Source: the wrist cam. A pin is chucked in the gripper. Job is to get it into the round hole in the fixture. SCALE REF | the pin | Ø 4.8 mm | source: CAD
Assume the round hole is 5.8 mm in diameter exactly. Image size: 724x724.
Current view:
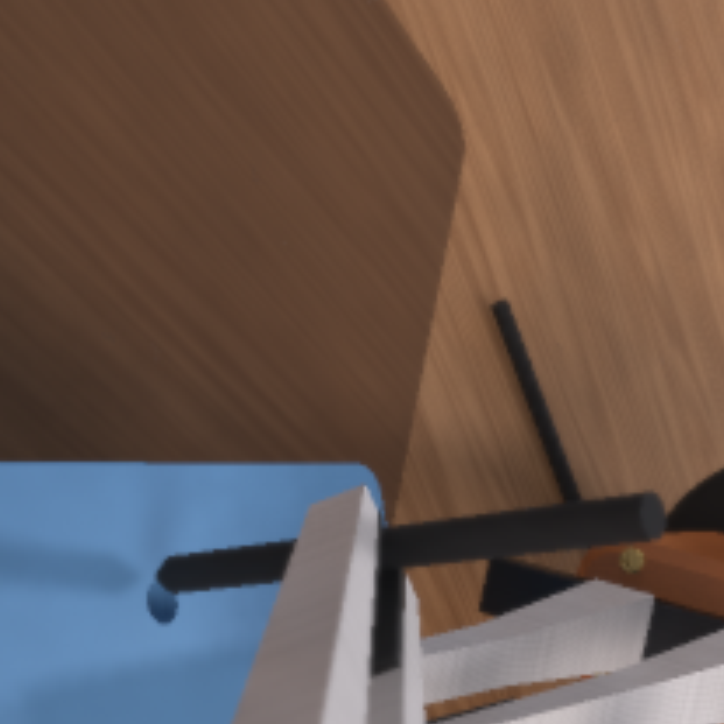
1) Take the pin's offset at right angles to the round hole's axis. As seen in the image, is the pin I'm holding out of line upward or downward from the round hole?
upward
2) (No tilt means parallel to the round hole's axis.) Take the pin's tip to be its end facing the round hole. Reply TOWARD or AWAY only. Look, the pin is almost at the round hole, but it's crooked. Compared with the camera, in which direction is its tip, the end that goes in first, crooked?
AWAY
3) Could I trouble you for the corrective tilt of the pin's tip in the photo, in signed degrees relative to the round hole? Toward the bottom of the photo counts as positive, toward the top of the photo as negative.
+3°
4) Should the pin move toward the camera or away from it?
away
